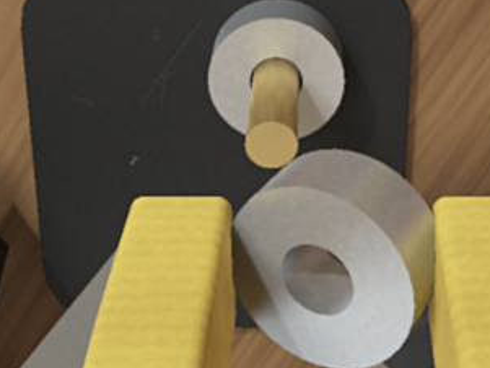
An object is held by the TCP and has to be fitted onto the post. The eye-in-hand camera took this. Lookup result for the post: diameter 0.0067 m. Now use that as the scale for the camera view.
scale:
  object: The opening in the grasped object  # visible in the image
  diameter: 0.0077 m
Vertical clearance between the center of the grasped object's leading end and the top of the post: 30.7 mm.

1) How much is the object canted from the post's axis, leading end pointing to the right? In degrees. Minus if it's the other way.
+26
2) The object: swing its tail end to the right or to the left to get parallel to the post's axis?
Right
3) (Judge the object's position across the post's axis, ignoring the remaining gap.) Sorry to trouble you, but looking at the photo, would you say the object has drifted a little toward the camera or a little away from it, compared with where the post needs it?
toward
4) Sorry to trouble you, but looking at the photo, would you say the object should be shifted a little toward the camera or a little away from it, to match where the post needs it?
away
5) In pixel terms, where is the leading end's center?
(353, 236)
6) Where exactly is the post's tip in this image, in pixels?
(271, 145)
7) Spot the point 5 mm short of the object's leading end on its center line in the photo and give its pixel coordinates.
(331, 262)
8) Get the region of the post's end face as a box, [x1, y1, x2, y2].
[245, 121, 297, 167]
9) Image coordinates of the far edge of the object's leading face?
(351, 317)
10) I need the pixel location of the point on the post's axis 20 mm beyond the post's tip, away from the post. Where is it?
(265, 230)
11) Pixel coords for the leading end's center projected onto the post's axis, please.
(260, 287)
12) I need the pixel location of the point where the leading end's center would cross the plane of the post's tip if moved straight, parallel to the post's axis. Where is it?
(345, 102)
